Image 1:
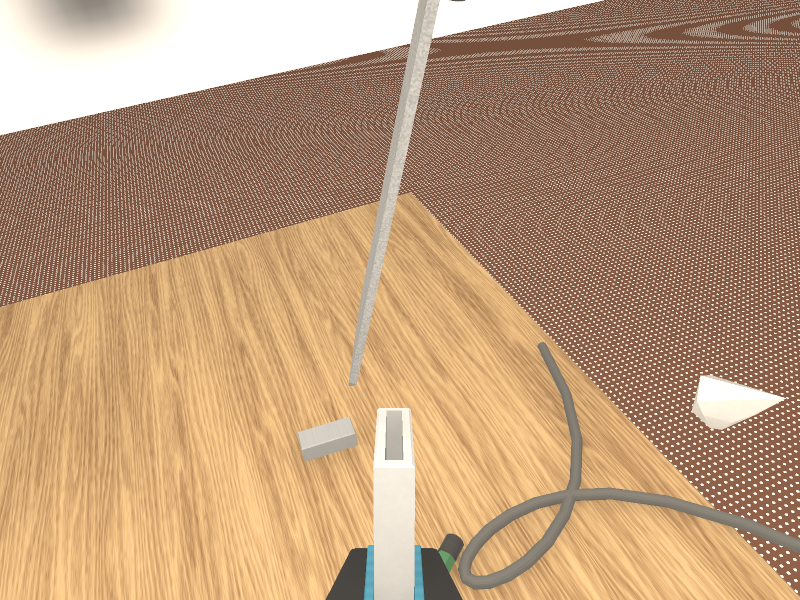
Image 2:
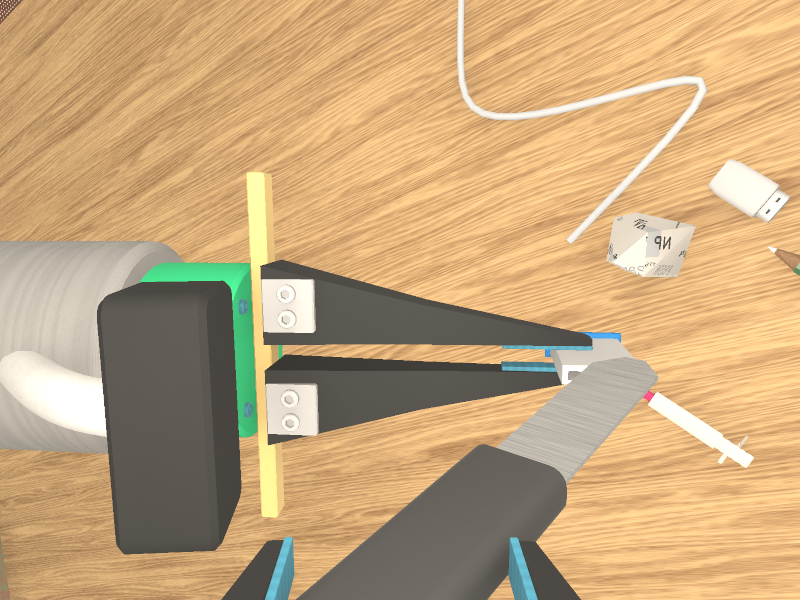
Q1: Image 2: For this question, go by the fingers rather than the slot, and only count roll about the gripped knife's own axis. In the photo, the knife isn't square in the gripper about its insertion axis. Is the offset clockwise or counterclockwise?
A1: Counterclockwise
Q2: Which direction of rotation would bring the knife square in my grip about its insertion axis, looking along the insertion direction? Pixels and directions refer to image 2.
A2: Clockwise
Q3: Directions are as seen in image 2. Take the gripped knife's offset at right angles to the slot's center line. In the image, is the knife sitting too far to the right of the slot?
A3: Yes
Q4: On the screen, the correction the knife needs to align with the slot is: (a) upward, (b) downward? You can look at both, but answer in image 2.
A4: (b) downward
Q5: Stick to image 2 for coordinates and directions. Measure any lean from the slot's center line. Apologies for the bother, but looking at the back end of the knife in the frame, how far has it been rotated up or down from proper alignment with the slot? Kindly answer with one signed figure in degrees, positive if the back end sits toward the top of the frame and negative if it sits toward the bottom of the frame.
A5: -10°
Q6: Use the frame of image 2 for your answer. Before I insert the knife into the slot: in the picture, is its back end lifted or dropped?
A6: Dropped
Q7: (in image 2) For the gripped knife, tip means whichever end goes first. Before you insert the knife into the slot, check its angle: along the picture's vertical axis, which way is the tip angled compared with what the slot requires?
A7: Up
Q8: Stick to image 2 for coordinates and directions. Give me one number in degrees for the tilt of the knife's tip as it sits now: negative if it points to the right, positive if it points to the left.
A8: -31°
